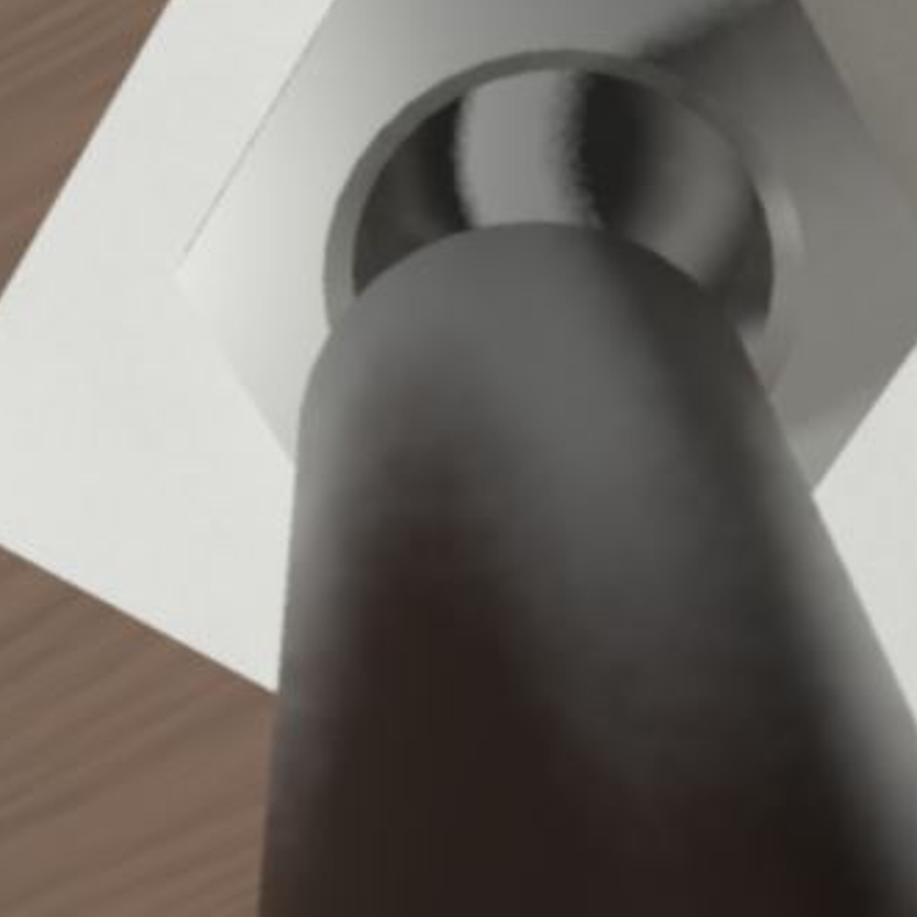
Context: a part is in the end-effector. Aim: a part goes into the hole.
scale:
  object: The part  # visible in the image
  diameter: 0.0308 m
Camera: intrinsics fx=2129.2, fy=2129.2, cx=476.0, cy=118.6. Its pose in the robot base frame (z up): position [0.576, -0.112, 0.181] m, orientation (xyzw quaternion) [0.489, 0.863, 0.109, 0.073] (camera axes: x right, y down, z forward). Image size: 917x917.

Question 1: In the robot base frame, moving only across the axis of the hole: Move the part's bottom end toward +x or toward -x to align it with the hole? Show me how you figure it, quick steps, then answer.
Move to the right ≈ 2.6 mm, along [-0.55, 0.84, 0.00]
Move further from the camera ≈ -5.2 mm, along [0.84, 0.55, 0.00]
x: 2.6 × -0.55 + -5.2 × 0.84 = -5.8 mm
Final answer: -x
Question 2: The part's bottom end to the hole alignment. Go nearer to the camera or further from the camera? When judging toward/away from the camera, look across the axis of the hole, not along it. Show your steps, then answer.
Tip at x=531, y=443, hole at x=563, y=283
Gap along the axis ≈ 16.3 mm
Pushed straight in, it lands at x=530, y=352
Its miss has a component of 67.8 px further from the camera
Scale that way ≈ 12.93 px/mm
Offset = 67.8 / 12.93 = 5.2 mm
Final answer: nearer
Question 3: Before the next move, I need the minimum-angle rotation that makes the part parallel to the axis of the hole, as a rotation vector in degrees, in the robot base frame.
[3, 2, 0]
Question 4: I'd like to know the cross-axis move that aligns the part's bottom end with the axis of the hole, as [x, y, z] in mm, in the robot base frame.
[-5.8, -0.7, 0.0]
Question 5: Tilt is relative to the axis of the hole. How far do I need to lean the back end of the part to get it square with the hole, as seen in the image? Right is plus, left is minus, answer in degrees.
-4°
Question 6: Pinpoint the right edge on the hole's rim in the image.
x=777, y=277
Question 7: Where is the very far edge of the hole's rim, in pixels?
x=569, y=480
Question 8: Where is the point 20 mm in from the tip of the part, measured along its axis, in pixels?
x=556, y=587
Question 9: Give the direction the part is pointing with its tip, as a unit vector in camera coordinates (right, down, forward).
[-0.05, -0.26, 0.96]
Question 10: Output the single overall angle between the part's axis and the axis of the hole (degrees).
4
